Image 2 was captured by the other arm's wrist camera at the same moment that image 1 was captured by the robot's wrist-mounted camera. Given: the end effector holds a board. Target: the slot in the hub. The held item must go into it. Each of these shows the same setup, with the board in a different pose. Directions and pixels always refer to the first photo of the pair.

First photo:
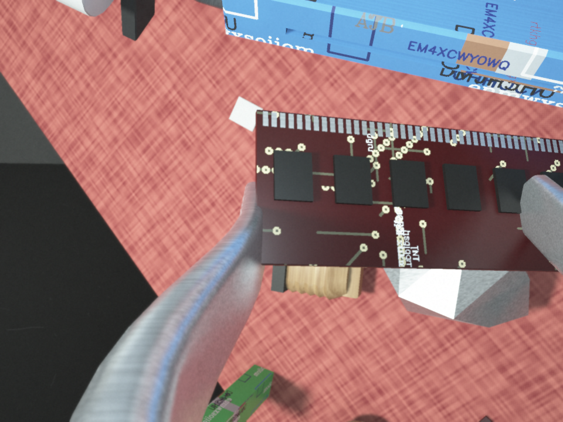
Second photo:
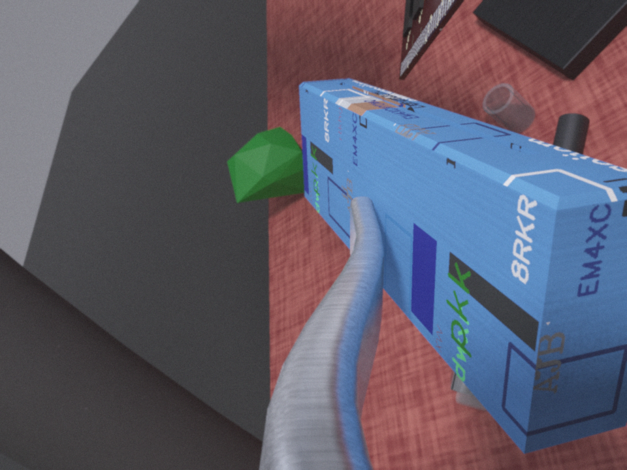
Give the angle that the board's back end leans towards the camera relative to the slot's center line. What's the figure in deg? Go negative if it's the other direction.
-15
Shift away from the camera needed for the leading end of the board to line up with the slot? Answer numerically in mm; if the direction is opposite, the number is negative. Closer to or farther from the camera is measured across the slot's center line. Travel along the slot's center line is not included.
-5.8
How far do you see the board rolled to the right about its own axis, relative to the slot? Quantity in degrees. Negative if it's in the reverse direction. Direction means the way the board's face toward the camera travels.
16
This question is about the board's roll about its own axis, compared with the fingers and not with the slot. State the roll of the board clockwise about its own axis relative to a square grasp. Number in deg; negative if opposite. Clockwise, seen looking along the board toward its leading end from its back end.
16
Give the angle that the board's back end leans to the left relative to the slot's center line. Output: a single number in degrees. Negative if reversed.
-15
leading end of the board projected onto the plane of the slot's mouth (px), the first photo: [439, 82]
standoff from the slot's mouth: 15.2 mm

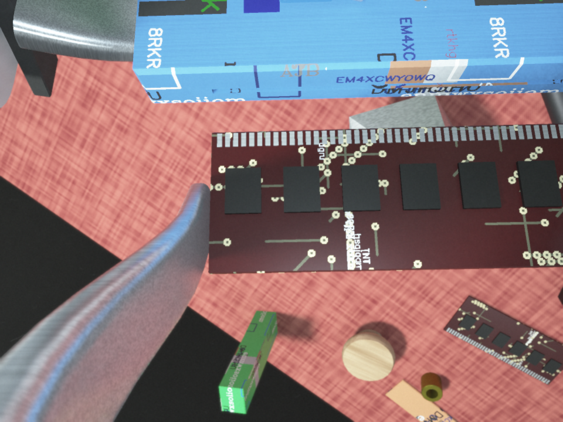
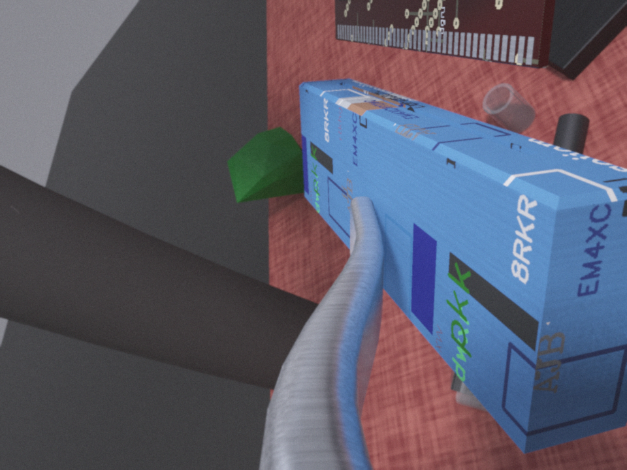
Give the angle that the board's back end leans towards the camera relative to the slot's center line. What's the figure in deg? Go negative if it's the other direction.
0
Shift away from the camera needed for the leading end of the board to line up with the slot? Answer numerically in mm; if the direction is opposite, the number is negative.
0.0
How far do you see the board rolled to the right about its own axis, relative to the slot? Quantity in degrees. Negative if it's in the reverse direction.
0
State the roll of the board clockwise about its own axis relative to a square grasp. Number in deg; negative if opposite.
0
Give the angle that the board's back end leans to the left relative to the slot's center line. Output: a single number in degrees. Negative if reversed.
0
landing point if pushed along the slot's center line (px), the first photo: [386, 86]
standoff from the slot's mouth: 11.8 mm

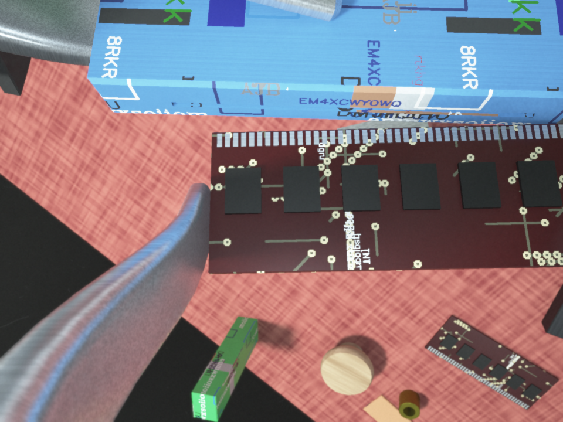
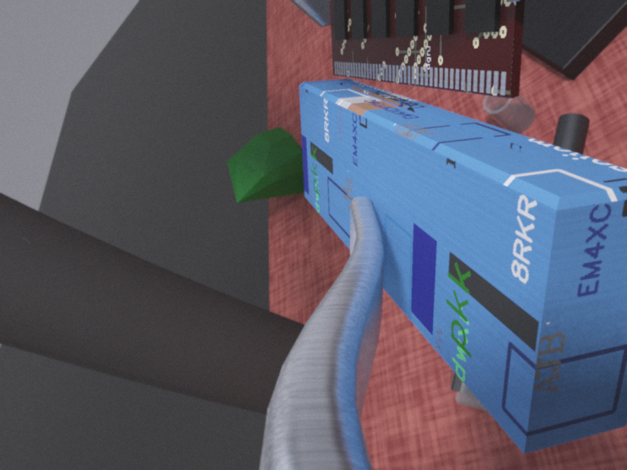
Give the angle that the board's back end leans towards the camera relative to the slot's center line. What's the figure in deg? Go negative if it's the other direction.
-1
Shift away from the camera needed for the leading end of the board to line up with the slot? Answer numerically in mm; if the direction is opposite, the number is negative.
-4.1
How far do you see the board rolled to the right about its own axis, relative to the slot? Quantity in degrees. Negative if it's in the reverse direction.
-1
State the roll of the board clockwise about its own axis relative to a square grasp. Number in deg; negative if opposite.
0
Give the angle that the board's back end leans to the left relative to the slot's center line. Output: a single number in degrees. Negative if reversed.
-3
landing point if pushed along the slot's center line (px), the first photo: [389, 115]
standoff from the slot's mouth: 3.6 mm
